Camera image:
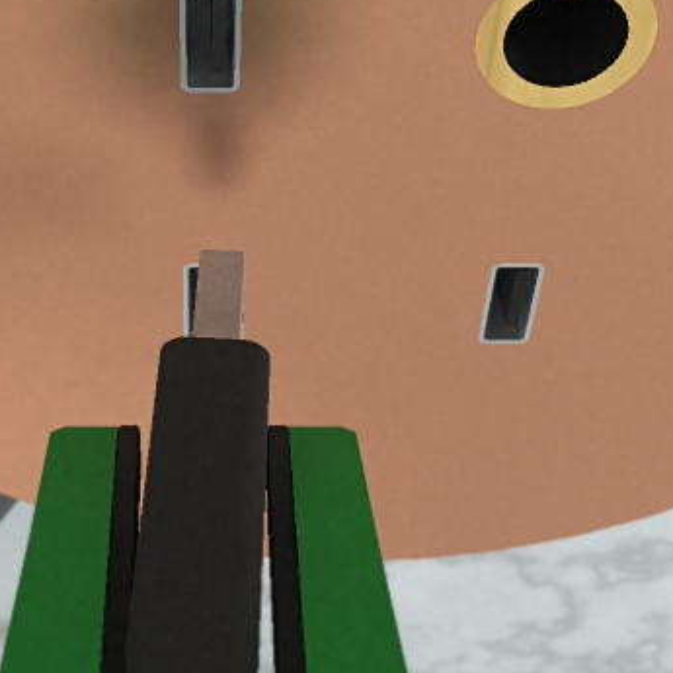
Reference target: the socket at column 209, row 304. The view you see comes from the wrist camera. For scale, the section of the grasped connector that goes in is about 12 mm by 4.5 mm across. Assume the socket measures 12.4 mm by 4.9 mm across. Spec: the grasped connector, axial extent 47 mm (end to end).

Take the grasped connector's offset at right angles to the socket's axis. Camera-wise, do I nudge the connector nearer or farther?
farther
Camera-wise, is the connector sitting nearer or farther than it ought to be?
nearer
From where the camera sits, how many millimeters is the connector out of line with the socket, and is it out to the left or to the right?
1 mm, to the right
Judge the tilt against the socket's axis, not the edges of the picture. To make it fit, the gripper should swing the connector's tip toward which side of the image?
Left
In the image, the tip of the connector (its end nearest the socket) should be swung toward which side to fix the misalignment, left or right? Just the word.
left
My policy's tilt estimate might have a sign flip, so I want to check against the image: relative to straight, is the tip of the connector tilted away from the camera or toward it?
The tip is tilted toward the camera.
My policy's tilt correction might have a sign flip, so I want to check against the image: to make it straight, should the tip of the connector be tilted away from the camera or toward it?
The tip should be tilted away from the camera.
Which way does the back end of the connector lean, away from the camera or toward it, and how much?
Away from the camera, 2 degrees.
